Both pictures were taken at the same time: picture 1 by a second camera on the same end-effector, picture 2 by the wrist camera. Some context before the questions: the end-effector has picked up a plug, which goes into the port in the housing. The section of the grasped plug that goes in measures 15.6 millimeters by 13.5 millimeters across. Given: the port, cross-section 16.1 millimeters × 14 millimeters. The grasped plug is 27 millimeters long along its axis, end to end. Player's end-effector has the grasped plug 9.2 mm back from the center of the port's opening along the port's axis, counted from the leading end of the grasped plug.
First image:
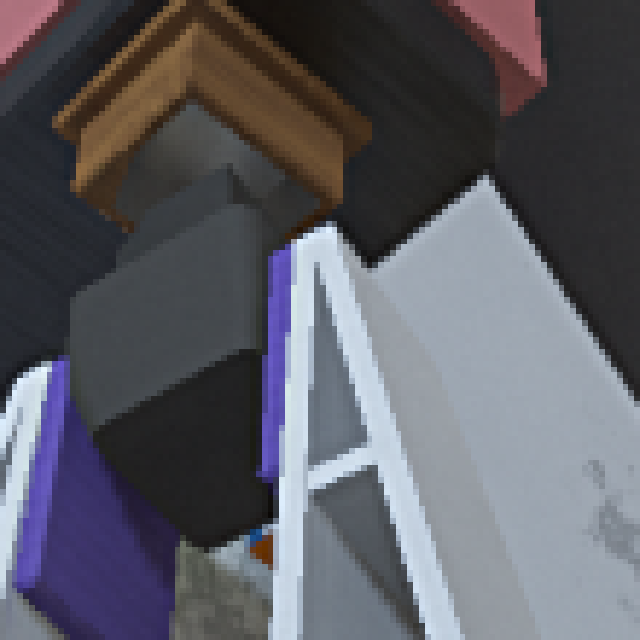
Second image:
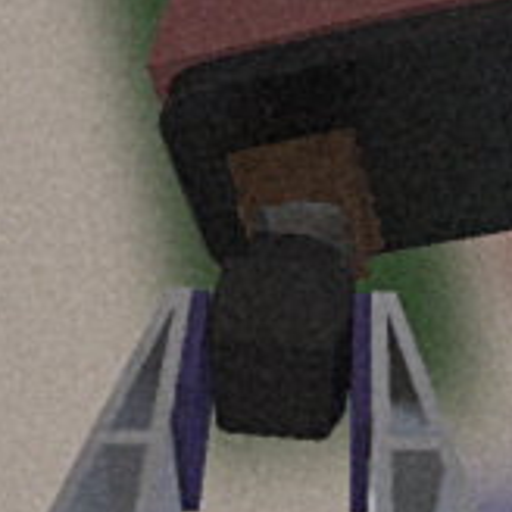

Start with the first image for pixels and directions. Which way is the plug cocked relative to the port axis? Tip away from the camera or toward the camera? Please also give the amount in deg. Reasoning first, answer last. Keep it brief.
Tip at [213, 259]
20 mm back along its center line: [222, 400]
If it were straight, that would be at [200, 405]
The difference has a component of 6.7 px toward the camera
At about 9.09 px/mm, that's 6.7 / 9.09 = 0.7 mm
Its tail end leans asin(0.7 / 20) = 2° that way, so its tip points away from the camera
So: Away, 2 deg

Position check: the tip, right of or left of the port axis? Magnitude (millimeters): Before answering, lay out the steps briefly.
Tip at [213, 259], port at [207, 198]
Gap along the axis ≈ 9.2 mm
Pushed straight in, it lands at [218, 199]
Its miss has a component of 10.4 px right
Scale that way ≈ 10.73 px/mm
Offset = 10.4 / 10.73 = 1.0 mm
So: Right, 1.0 mm

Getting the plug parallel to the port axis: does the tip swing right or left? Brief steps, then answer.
Tip at [213, 259]
20 mm back along its center line: [222, 400]
If it were straight, that would be at [200, 405]
The difference has a component of 21.9 px right
At about 12.16 px/mm, that's 21.9 / 12.16 = 1.8 mm
Its tail end leans asin(1.8 / 20) = 5° that way, so its tip points left
So: Right

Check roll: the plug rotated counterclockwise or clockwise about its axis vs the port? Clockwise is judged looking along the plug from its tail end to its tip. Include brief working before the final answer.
Across its tip, its midline runs from [151, 294] to [276, 223]
Matched to the port, that would run from [164, 305] to [263, 211]
So it's rolled about 15° clockwise
So: Clockwise
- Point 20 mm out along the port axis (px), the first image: [195, 334]
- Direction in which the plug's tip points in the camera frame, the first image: [-0.09, -0.66, 0.74]
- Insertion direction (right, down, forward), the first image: [0.00, -0.68, 0.73]
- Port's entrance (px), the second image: [305, 243]
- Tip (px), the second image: [298, 275]
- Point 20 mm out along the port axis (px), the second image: [300, 324]
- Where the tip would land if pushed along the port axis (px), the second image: [300, 240]
